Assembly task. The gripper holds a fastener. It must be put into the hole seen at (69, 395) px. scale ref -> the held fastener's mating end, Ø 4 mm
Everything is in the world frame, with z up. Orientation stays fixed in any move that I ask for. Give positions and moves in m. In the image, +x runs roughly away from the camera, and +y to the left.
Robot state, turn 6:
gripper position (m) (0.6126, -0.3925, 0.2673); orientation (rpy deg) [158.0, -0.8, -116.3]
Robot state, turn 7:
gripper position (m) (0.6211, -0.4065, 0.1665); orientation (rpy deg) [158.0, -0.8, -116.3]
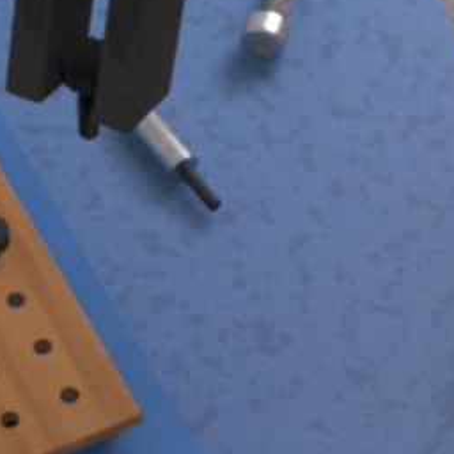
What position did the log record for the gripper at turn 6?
(0.6126, -0.3925, 0.2673)
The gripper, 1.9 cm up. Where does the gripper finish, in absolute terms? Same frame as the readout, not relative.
(0.6211, -0.4065, 0.1855)
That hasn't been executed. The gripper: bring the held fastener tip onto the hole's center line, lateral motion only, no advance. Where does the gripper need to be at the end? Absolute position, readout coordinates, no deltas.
(0.6198, -0.3998, 0.1665)
